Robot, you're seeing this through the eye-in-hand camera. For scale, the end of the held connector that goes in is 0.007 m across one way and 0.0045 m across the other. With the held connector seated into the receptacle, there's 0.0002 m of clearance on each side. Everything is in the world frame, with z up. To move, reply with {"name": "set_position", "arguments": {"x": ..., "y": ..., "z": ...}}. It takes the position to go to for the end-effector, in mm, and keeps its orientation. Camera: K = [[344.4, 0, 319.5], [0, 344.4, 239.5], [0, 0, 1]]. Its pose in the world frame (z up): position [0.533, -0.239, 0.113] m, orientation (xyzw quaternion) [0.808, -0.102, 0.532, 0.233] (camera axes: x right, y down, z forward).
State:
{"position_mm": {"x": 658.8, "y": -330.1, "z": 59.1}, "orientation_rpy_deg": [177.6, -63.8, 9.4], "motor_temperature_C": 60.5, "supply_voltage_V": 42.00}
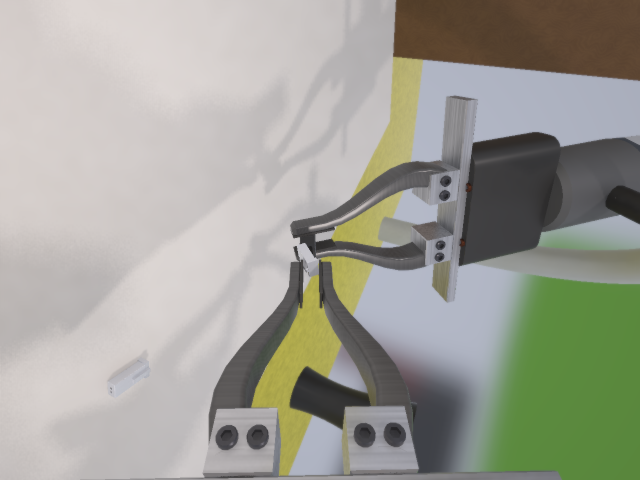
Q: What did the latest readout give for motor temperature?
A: 60.5 C
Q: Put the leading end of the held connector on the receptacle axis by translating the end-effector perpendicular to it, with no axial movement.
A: {"name": "set_position", "arguments": {"x": 660.2, "y": -332.5, "z": 62.0}}
